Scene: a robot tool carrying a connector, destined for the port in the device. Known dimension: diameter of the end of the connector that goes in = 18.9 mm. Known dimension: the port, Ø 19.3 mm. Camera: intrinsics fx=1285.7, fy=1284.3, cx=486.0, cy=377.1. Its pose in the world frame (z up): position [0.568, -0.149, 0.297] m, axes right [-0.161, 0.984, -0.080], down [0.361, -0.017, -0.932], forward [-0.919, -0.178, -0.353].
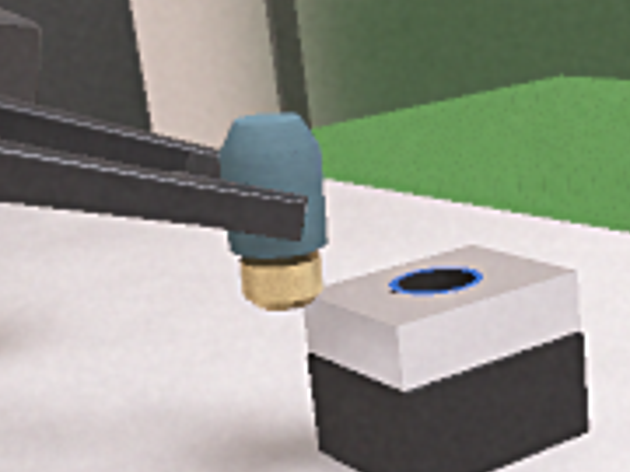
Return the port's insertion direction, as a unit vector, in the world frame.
[0.00, 0.00, -1.00]
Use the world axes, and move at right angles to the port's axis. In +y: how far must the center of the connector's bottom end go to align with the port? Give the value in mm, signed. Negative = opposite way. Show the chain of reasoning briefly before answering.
Move right ≈ 36.5 mm, along [-0.28, 0.96, 0.00]
Move away from the camera ≈ 5.6 mm, along [-0.96, -0.28, 0.00]
y: 36.5 × 0.96 + 5.6 × -0.28 = 33.5 mm
=> 33.5
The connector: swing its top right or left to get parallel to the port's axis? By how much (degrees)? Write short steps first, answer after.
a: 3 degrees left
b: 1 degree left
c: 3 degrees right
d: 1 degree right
Lower end at x=284, y=302
30 mm back along its center line: x=272, y=176
If it were straight, that would be at x=266, y=176
The difference has a component of 6.1 px right
At about 4.44 px/mm, that's 6.1 / 4.44 = 1.4 mm
Its top leans asin(1.4 / 30) = 3° that way, so its lower end points left
=> a
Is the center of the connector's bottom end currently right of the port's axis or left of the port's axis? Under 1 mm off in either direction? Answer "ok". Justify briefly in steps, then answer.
Lower end at x=284, y=302, port at x=436, y=280
Gap along the axis ≈ 0.5 mm
Pushed straight in, it lands at x=284, y=304
Its miss has a component of 153.4 px left
Scale that way ≈ 4.2 px/mm
Offset = 153.4 / 4.2 = 36.5 mm
=> left
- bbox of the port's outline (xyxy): [396, 269, 475, 292]
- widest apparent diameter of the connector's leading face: 56 px
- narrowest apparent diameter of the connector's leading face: 16 px
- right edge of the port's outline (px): x=475, y=276
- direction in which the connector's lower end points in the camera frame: [0.03, 0.93, 0.36]
